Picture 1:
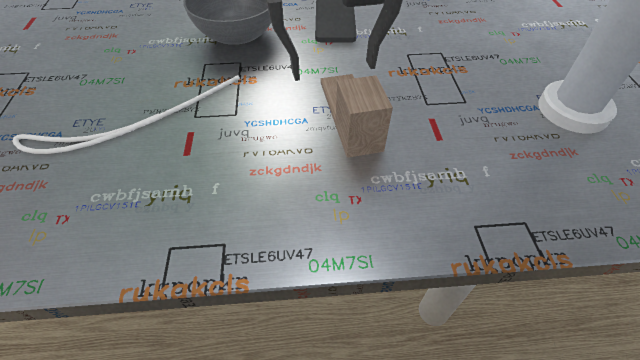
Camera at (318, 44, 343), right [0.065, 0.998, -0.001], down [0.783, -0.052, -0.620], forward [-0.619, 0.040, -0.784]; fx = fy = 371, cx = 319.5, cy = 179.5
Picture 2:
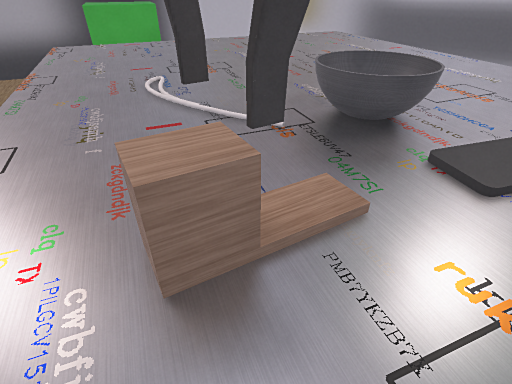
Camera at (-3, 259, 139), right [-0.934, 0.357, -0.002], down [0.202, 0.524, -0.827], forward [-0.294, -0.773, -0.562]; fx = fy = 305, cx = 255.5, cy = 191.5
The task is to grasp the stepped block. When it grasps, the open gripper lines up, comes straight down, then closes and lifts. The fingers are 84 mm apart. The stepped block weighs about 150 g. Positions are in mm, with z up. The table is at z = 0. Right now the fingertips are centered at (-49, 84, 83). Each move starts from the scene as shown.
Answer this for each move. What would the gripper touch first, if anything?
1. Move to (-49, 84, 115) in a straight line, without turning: Nothing
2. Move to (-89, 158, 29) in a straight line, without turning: Nothing
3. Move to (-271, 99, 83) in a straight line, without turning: Nothing
